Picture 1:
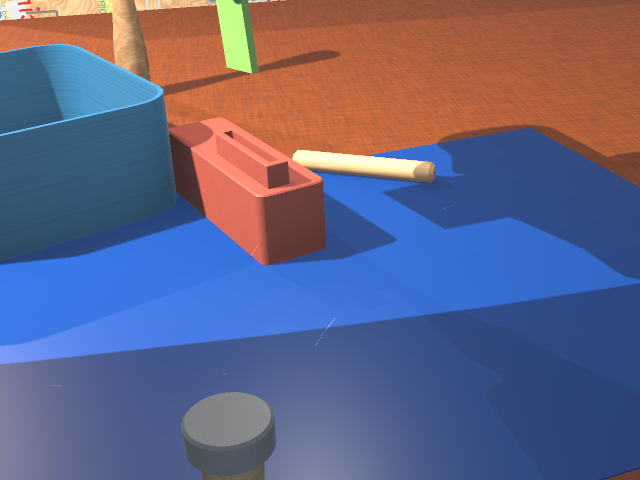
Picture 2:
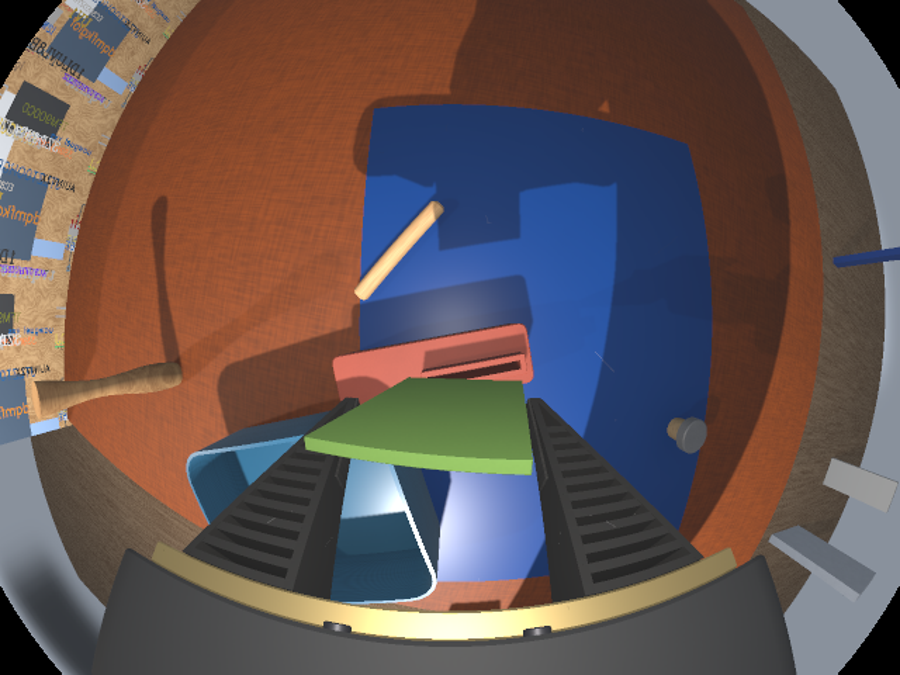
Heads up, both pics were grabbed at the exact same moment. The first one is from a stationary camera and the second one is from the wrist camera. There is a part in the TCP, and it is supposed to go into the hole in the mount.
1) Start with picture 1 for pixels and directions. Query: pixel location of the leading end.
[242, 70]
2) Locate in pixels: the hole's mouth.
[249, 145]
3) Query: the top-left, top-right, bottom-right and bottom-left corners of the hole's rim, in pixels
[223, 132], [232, 130], [279, 160], [269, 162]
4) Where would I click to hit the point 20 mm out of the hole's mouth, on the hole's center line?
[246, 105]
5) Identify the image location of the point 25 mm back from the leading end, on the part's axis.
[233, 15]
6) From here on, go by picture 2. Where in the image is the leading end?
[464, 382]
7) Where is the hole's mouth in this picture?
[474, 373]
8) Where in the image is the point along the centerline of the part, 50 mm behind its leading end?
[436, 419]
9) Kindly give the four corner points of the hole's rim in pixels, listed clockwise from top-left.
[427, 377], [520, 360], [521, 368], [429, 385]
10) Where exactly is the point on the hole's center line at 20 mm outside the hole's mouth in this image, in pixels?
[477, 379]
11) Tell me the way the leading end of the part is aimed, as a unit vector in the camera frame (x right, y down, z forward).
[0.19, -0.06, 0.98]
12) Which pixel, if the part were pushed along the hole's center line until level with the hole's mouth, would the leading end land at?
[461, 371]
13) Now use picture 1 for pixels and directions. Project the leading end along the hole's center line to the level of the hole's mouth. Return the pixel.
[247, 140]
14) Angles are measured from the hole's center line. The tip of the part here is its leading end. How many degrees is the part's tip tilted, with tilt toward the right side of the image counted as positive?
4°
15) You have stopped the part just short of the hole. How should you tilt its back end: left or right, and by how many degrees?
Right, 4°
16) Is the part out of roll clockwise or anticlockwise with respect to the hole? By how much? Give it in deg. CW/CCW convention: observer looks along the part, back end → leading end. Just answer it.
Clockwise, 10 degrees
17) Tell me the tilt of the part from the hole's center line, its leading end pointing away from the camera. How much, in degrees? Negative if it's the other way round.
-10
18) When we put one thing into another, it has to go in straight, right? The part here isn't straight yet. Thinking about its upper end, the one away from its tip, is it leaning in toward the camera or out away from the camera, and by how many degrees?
Out away from the camera, 10 degrees.
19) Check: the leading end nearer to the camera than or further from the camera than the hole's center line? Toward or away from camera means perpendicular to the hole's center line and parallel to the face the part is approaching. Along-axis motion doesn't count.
Further
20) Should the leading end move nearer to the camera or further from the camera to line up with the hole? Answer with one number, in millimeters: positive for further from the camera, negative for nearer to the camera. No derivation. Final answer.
-7.0
